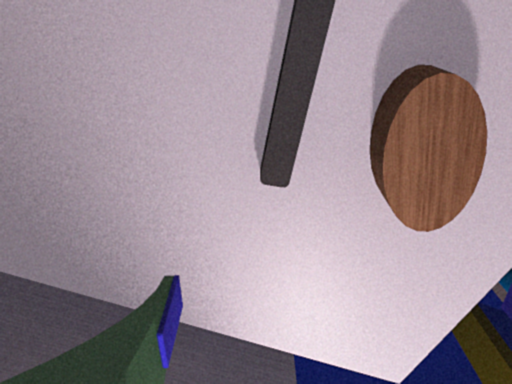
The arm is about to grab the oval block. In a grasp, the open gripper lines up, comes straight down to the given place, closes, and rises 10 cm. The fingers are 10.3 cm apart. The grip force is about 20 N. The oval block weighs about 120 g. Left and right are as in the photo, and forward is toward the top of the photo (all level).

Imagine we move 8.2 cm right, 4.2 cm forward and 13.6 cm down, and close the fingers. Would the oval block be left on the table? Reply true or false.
true

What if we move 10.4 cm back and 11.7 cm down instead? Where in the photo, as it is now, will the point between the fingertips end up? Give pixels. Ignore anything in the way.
(293, 281)

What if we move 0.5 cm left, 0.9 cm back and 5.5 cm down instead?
(306, 219)

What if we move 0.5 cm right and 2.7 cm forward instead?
(371, 219)

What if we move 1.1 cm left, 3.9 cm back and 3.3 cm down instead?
(294, 303)

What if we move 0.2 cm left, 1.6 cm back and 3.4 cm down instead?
(317, 260)

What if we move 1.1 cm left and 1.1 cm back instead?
(306, 315)

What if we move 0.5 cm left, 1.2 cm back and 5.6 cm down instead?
(304, 223)
